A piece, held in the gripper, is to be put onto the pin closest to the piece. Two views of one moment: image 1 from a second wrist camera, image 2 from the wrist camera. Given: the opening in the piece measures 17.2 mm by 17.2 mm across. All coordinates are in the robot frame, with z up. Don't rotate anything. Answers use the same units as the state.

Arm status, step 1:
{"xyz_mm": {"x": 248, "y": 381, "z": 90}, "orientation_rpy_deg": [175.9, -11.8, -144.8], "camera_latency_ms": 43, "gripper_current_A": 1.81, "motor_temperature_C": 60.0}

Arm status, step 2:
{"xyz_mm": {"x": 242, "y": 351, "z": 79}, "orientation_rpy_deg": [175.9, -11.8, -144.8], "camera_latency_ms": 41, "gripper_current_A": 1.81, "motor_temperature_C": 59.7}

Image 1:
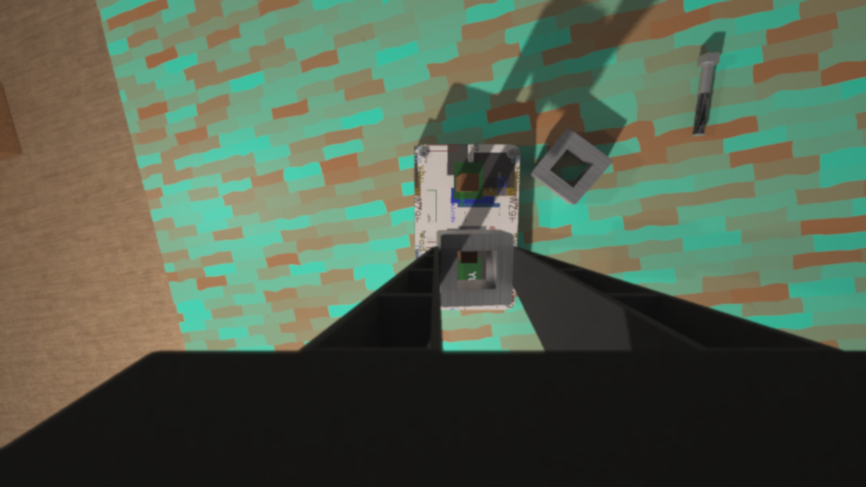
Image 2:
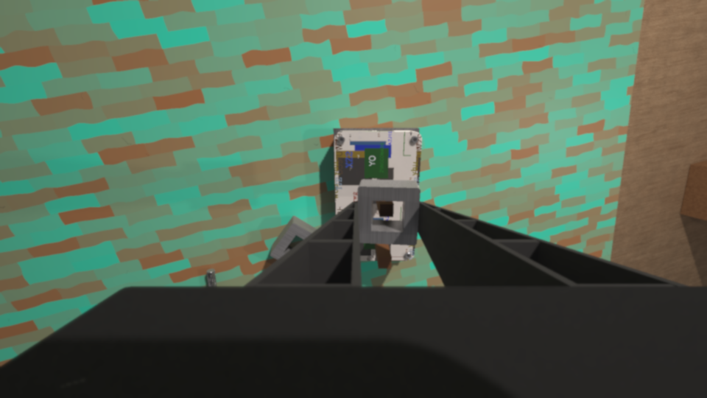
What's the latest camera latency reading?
41 ms
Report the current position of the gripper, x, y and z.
{"x": 242, "y": 351, "z": 79}
